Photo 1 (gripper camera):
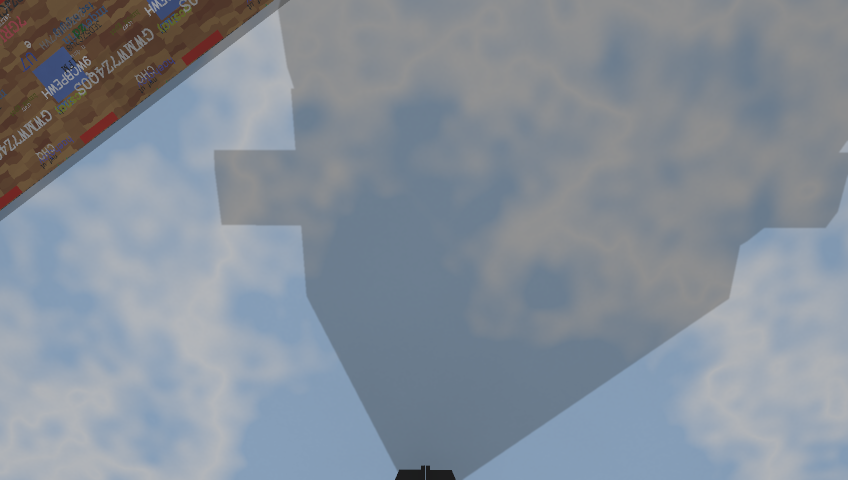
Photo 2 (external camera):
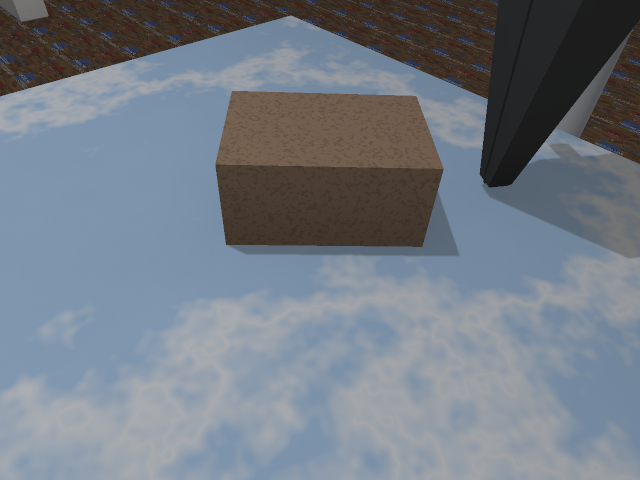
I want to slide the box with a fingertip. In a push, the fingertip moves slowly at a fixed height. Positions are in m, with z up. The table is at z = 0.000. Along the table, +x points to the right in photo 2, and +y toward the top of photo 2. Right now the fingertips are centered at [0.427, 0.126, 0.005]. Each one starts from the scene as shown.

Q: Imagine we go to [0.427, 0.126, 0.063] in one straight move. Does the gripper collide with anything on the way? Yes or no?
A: No

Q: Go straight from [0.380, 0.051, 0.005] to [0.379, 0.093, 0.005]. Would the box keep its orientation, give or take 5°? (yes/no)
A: no

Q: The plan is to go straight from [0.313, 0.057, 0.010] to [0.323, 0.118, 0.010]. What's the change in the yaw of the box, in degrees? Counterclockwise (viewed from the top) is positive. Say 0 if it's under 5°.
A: -35

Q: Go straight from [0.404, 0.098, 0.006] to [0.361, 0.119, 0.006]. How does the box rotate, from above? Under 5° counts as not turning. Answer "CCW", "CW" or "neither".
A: CCW

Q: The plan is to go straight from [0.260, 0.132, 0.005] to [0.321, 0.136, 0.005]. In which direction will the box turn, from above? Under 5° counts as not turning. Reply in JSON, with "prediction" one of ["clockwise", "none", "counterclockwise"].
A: {"prediction": "clockwise"}

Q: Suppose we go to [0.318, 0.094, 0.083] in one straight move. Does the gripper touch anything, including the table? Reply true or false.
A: true

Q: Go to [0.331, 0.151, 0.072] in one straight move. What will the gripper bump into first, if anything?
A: The box

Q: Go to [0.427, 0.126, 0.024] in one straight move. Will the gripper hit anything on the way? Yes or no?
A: No

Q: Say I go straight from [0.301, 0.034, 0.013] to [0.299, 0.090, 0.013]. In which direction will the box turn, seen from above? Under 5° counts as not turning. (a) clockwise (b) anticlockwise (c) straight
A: a

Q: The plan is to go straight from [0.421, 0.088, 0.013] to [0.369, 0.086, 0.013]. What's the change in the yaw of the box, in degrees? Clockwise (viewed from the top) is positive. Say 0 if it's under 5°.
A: 8

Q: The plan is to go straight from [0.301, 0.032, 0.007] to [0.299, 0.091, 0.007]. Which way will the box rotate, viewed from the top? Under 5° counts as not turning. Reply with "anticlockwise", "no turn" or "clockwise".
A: clockwise

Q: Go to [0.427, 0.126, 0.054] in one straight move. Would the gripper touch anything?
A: No
